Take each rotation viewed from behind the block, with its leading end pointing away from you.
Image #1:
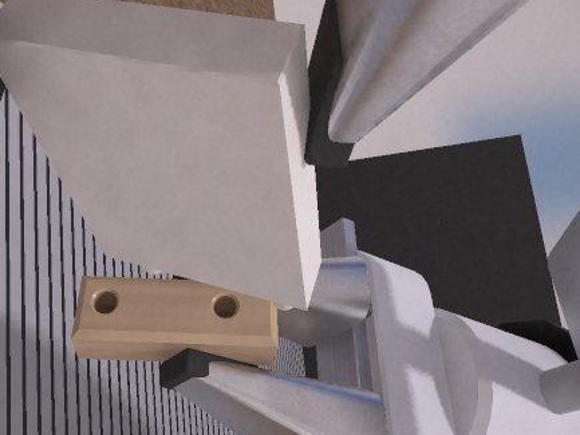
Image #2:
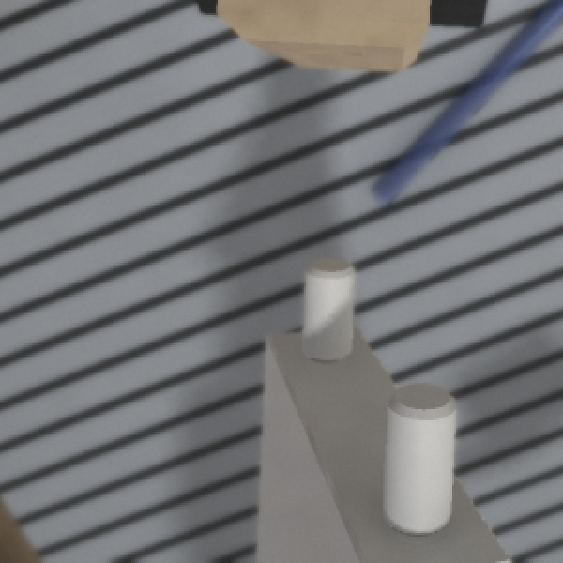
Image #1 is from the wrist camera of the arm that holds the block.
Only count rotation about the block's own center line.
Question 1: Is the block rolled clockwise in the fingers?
yes
